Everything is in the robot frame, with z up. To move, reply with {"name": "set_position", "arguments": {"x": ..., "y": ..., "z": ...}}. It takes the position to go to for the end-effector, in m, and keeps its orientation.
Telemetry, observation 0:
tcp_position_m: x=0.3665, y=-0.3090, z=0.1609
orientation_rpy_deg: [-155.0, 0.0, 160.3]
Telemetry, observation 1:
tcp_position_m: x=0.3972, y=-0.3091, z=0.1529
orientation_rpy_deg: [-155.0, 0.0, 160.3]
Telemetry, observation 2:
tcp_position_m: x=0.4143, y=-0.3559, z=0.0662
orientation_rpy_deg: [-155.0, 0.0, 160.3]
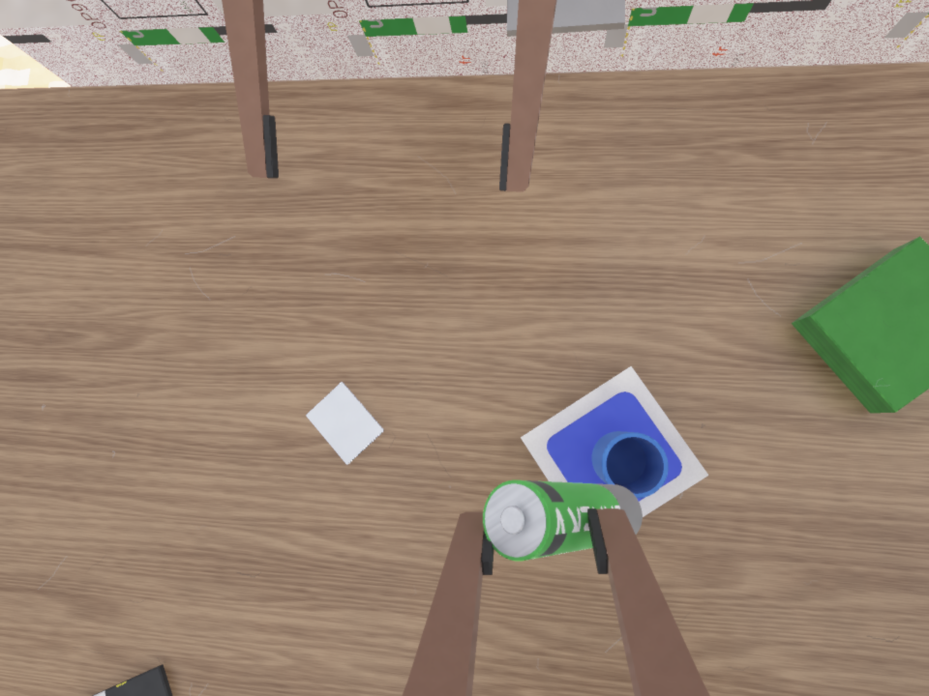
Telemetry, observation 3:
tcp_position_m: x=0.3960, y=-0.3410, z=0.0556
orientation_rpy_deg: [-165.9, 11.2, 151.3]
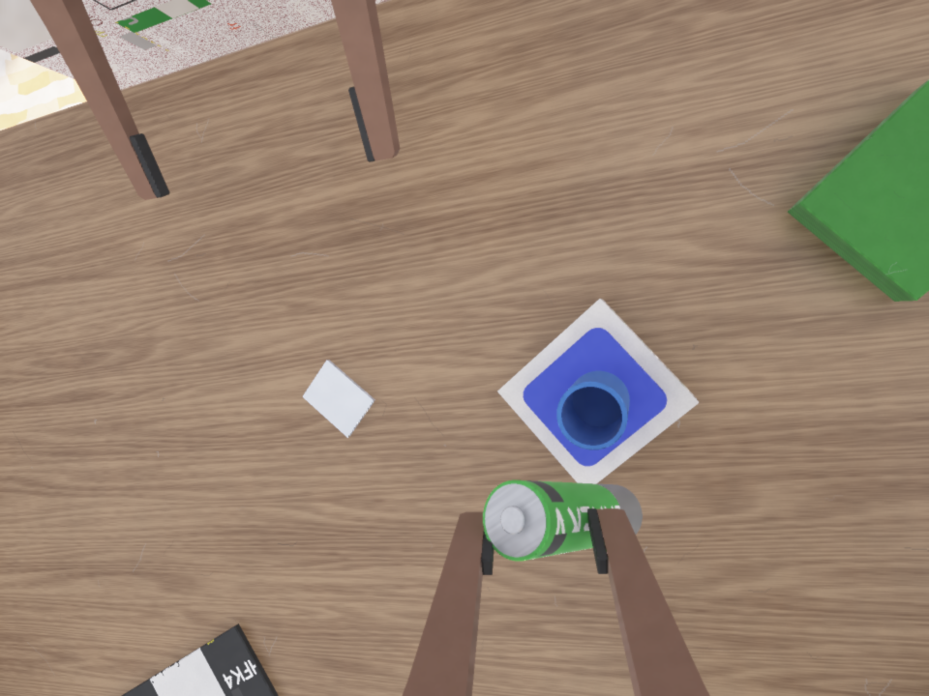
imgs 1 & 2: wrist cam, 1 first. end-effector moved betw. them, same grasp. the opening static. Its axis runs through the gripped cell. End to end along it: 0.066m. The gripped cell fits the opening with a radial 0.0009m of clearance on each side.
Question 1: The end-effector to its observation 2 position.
{"name": "set_position", "arguments": {"x": 0.4143, "y": -0.3559, "z": 0.0662}}
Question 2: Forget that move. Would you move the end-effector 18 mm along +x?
{"name": "set_position", "arguments": {"x": 0.4140, "y": -0.3410, "z": 0.0556}}
